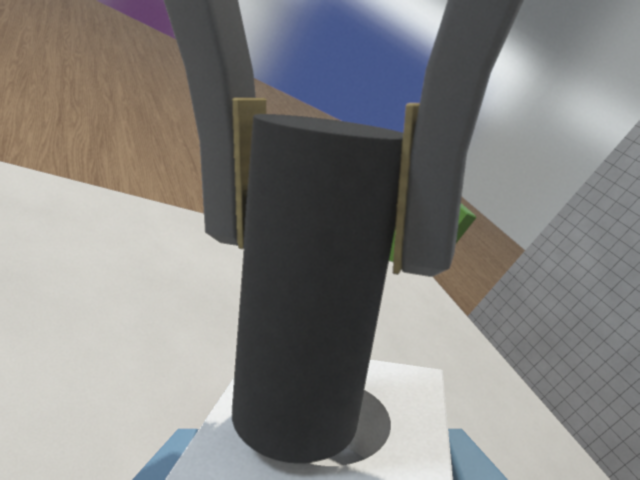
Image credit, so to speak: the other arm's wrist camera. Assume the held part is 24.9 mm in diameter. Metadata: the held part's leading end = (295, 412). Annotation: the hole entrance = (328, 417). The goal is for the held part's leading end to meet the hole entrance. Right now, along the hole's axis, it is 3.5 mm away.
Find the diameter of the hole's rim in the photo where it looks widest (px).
124
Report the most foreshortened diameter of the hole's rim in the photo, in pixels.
85
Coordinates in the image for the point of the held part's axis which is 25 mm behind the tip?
(310, 299)
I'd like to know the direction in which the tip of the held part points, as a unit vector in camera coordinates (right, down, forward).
[-0.13, 0.94, 0.33]
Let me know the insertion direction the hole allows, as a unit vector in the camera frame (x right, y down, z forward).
[-0.03, 0.95, 0.30]
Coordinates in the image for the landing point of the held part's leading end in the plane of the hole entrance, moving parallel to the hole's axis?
(295, 427)
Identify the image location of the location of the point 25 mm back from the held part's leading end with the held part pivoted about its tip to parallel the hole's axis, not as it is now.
(296, 297)
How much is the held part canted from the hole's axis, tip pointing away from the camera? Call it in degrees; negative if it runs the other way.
2
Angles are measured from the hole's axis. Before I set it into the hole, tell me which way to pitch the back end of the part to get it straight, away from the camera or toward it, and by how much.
Away from the camera by 2°
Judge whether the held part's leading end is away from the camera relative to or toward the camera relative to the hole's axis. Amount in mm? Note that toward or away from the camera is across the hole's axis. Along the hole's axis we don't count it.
3.1 mm toward
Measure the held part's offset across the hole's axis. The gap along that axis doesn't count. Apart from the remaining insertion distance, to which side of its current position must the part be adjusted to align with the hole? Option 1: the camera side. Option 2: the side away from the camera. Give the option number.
2
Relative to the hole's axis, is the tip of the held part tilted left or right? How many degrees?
6° left
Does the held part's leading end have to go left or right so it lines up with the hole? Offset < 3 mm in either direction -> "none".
Right
